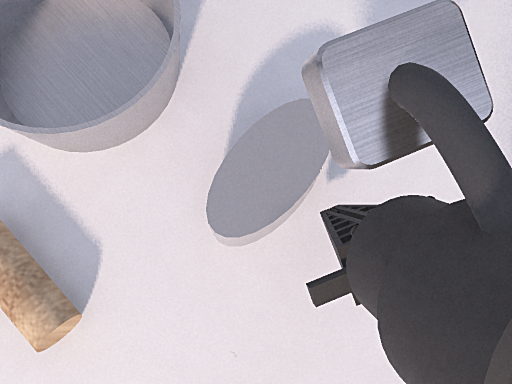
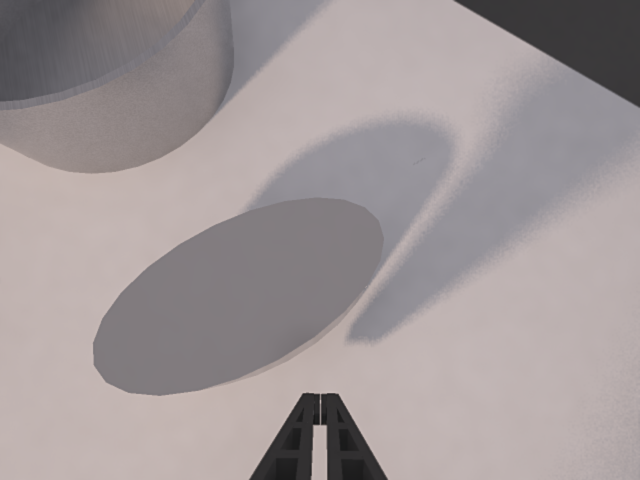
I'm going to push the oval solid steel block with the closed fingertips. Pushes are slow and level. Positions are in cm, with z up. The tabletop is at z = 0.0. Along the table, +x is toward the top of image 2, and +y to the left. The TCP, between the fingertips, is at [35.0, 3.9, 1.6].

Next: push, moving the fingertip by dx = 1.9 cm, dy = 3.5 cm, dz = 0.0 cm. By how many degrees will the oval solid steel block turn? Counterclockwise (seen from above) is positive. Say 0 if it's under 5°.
-22
